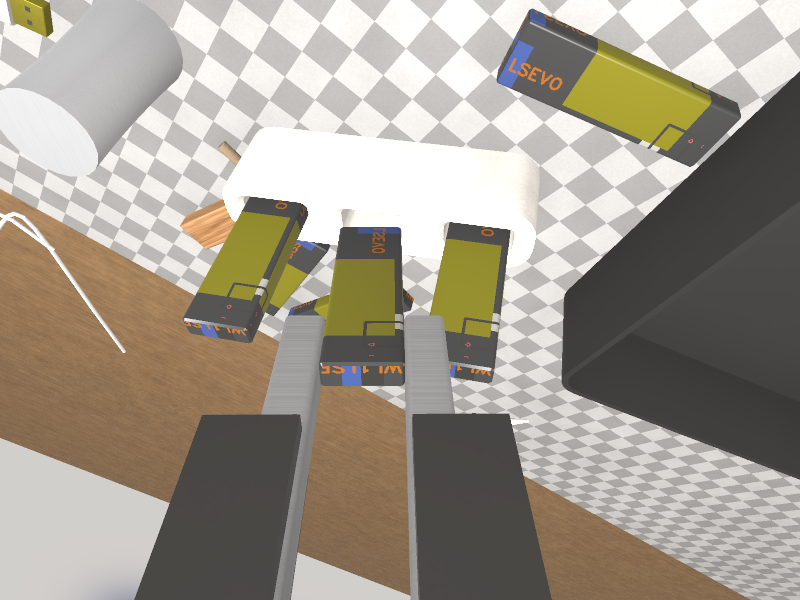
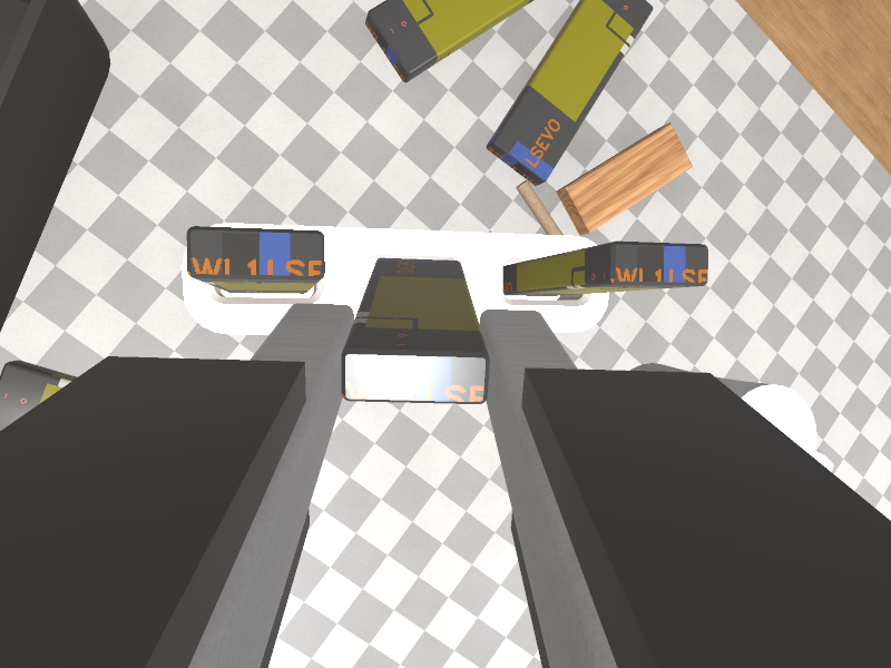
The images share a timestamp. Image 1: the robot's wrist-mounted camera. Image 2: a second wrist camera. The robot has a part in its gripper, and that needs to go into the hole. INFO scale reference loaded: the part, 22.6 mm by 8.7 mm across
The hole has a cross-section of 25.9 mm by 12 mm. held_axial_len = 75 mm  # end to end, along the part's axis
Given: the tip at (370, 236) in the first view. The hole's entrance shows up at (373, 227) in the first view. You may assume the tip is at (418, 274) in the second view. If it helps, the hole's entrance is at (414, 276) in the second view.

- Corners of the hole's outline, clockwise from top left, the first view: (339, 211), (407, 219), (407, 242), (342, 233)
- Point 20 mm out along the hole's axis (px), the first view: (360, 266)
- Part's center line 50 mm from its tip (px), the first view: (365, 318)
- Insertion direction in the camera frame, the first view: [0.20, -0.77, 0.60]
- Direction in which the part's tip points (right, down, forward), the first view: [-0.01, -0.59, 0.81]
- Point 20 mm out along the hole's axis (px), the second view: (431, 272)
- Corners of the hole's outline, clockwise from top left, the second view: (367, 253), (460, 256), (459, 299), (367, 298)
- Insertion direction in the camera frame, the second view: [-0.25, -0.03, 0.97]
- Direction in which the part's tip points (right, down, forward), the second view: [-0.04, -0.30, 0.95]
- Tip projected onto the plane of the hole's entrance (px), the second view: (414, 275)
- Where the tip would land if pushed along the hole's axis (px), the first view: (373, 227)
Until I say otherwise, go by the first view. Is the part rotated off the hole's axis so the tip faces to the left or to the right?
Left
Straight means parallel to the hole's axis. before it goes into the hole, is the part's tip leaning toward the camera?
no
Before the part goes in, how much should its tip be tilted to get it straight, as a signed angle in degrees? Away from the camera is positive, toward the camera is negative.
-19°
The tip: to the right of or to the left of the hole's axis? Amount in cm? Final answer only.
Right, 0.01 cm
